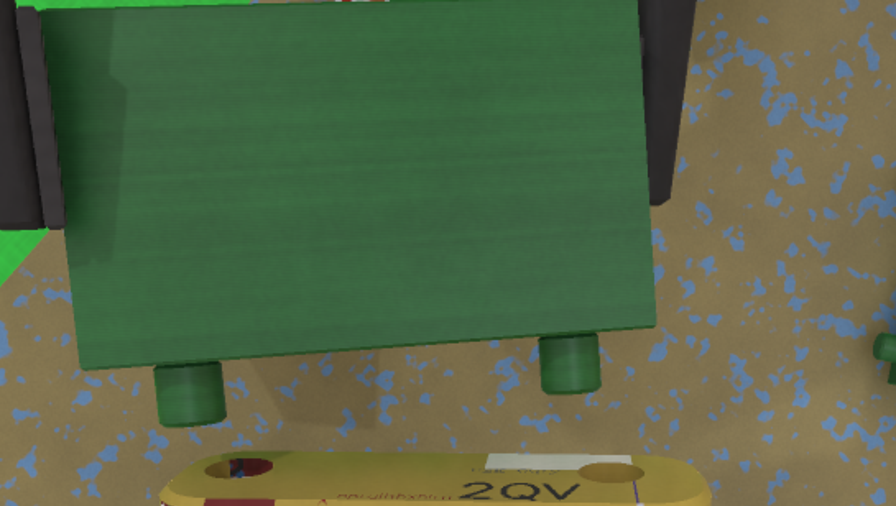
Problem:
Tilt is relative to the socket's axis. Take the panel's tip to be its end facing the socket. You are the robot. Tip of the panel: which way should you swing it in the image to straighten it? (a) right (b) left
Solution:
b
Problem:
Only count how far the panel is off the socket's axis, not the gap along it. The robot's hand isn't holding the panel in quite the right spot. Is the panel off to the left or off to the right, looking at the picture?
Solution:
It's off to the left.
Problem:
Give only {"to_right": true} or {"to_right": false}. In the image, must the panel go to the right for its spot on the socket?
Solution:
{"to_right": true}
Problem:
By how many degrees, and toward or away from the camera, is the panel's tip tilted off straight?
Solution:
9 degrees, toward the camera.
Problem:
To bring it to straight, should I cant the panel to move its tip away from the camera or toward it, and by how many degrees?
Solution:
Tip away from the camera, 9°
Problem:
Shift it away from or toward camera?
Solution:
Toward
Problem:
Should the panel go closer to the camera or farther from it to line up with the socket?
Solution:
Closer
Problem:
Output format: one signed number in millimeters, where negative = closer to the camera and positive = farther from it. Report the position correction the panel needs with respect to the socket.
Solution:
-2.2
